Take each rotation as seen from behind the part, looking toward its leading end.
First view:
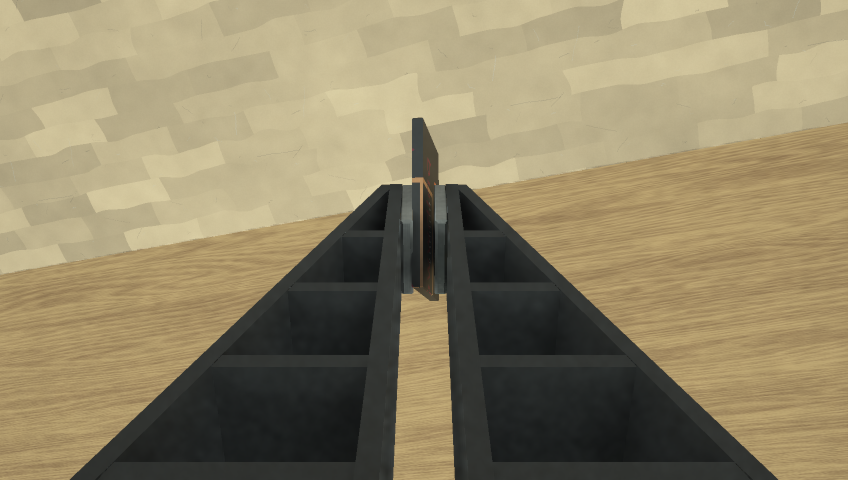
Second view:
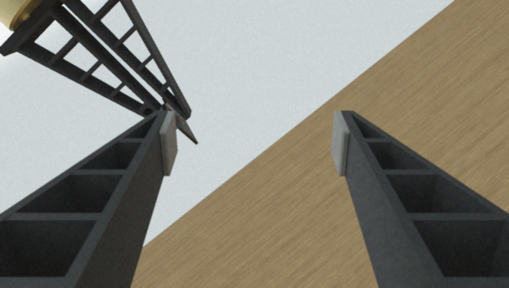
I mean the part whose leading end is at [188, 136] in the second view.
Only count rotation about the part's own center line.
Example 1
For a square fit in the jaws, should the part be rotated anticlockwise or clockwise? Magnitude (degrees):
clockwise, 8°
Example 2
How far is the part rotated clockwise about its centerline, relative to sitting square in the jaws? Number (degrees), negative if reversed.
-8
